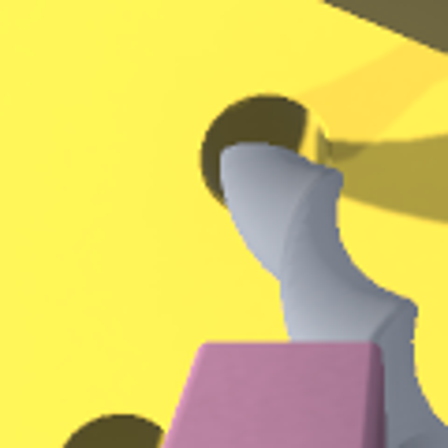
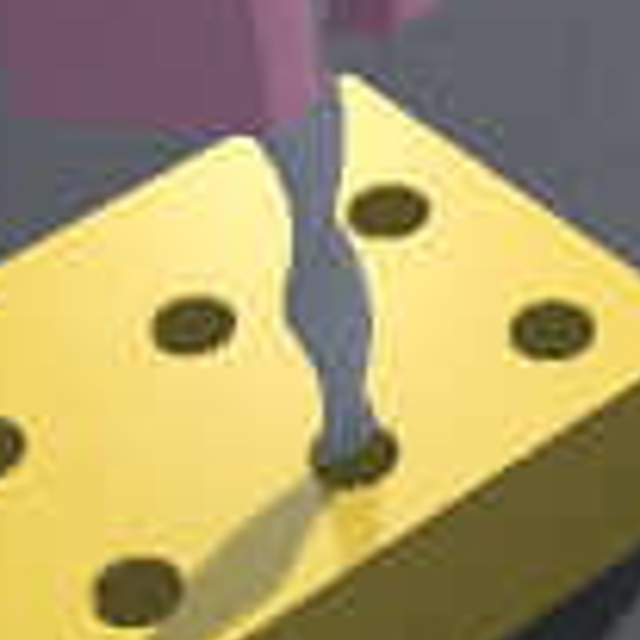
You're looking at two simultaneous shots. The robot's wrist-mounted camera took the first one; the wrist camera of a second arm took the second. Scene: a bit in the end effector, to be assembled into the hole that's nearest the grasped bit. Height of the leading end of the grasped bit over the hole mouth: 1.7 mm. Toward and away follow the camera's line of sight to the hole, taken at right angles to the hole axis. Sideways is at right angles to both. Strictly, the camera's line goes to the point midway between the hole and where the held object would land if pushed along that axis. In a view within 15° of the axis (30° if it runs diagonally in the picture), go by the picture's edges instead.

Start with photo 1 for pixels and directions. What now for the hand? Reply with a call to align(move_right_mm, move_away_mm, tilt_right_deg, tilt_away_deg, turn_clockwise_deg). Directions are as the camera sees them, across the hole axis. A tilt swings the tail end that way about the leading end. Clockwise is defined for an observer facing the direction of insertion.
align(0.0, -0.2, 0, -1, 0)
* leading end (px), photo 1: [274, 171]
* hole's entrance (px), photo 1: [266, 156]
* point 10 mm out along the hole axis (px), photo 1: [303, 228]
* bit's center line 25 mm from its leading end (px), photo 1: [383, 383]
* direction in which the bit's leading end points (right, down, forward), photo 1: [-0.28, -0.54, 0.80]
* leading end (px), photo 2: [347, 438]
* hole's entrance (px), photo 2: [352, 455]
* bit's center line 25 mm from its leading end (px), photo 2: [302, 156]
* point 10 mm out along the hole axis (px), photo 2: [338, 352]
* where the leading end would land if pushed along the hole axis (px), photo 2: [349, 455]
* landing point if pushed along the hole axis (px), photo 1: [268, 159]

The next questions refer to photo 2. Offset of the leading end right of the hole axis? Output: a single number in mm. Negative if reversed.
-0.2

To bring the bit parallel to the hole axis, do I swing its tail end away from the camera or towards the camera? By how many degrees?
0.0°
